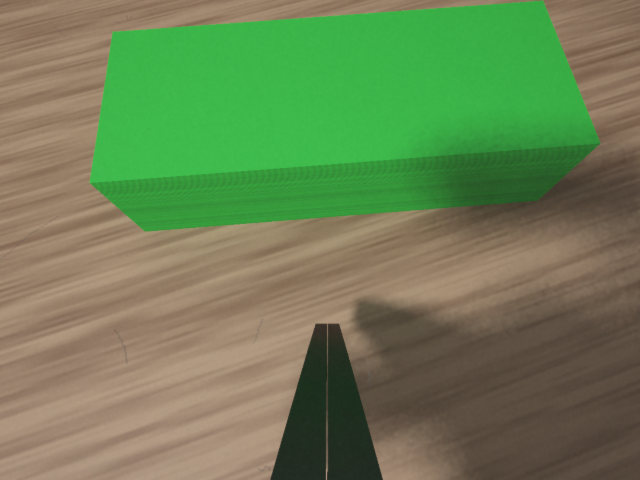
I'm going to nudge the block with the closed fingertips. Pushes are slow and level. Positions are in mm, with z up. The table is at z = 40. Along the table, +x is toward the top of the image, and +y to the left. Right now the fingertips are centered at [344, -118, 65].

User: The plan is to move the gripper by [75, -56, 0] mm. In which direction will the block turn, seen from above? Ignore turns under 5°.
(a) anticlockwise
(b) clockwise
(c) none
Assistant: a

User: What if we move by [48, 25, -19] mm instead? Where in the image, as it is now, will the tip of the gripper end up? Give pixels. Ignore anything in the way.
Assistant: [261, 211]

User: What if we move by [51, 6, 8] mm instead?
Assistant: [306, 168]

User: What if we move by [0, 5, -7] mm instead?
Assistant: [311, 334]
